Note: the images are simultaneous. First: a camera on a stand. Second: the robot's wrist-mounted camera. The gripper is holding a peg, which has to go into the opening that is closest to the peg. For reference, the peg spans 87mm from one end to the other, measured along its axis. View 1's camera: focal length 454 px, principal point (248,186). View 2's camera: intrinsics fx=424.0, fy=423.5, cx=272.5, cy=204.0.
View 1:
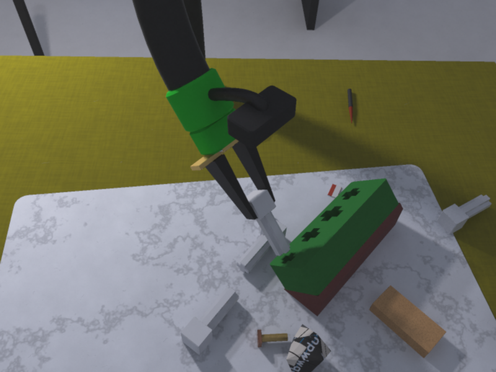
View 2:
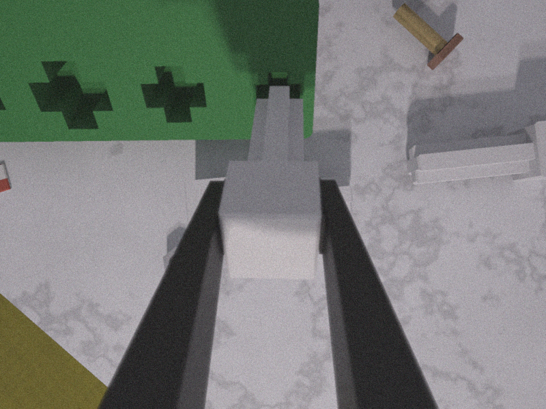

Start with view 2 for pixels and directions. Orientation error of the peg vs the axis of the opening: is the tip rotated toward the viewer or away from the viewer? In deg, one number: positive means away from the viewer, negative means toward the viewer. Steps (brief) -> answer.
If it were straight, the peg would be seen about 30° from end-on
It's seen about 29° from end-on
Its tail end leans 30 - 29 = 1° toward the viewer, so its tip points away from the viewer
=> 1
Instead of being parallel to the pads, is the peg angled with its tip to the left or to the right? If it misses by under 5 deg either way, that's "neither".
neither
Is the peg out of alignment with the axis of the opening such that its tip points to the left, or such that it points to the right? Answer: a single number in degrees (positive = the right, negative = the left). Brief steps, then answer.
Tip at (279,106)
50 mm back along its center line: (275,174)
If it were straight, that would be at (280,175)
The difference has a component of 4.8 px to the left
At about 2.72 px/mm, that's 4.8 / 2.72 = 1.8 mm
Its tail end leans asin(1.8 / 50) = 2° that way, so its tip points to the right
=> 2
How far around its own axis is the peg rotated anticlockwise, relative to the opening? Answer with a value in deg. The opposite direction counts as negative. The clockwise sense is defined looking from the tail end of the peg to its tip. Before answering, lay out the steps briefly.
Across its tip, its midline runs from (259,106) to (300,106)
Matched to the opening, that would run from (259,106) to (300,106)
So it's rolled about 0°
=> 0
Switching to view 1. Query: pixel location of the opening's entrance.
(288,257)
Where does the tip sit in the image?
(283,251)
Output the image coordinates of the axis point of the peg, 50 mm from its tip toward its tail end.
(266,220)
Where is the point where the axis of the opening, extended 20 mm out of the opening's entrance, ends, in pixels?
(280,245)
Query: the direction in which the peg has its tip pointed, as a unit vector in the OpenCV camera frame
[0.47, 0.84, 0.26]
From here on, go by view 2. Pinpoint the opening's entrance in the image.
(277,94)
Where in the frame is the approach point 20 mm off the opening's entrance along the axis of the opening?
(277,116)
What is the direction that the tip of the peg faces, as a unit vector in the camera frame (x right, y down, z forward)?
[0.04, -0.67, 0.74]
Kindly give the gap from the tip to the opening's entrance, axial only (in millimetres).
11.1 mm
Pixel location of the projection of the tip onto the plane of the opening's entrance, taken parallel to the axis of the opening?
(279,94)
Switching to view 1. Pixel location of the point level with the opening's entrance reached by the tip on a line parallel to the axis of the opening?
(287,258)
